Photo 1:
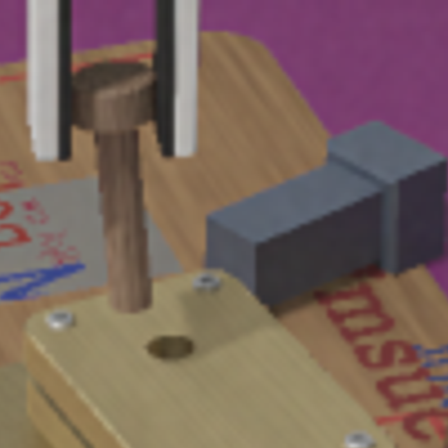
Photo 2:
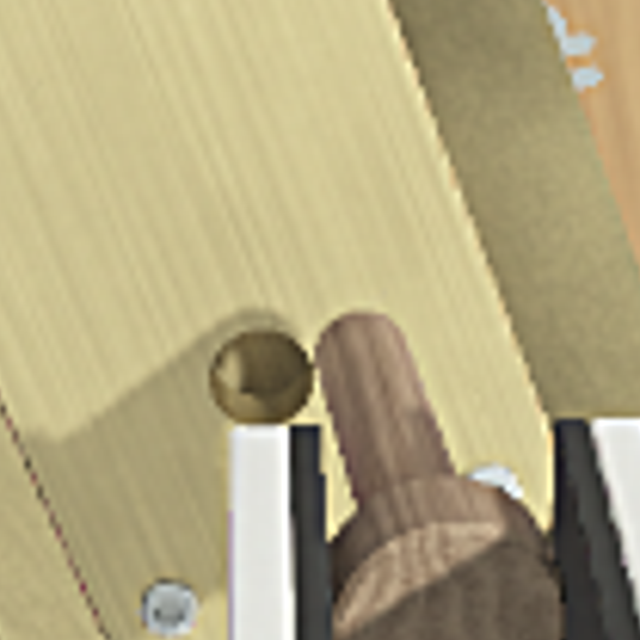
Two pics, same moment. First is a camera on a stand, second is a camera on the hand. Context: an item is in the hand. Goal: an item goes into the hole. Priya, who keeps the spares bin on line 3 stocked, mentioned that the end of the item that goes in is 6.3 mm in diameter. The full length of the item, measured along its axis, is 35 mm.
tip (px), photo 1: [132, 304]
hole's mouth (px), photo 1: [170, 347]
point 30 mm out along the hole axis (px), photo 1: [170, 166]
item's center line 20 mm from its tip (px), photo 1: [120, 176]
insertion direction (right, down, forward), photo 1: [0.06, 0.75, 0.65]
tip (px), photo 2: [360, 353]
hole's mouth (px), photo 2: [262, 378]
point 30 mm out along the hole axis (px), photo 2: [278, 551]
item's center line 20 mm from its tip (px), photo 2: [408, 498]
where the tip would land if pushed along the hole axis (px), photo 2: [349, 301]
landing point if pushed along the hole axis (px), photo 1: [132, 369]
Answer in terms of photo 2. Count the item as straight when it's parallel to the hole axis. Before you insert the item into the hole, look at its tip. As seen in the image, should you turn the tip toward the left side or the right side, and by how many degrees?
The right side, 3 degrees
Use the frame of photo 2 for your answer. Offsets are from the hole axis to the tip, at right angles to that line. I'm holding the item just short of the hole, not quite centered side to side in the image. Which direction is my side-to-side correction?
Leftward.
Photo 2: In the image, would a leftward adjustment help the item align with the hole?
Yes
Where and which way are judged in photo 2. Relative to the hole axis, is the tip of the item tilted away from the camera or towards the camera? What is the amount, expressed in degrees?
6° towards
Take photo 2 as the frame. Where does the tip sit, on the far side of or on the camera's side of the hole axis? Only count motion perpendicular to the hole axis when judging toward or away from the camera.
camera's side
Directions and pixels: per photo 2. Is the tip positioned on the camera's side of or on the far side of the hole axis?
camera's side
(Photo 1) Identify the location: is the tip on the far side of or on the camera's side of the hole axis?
camera's side
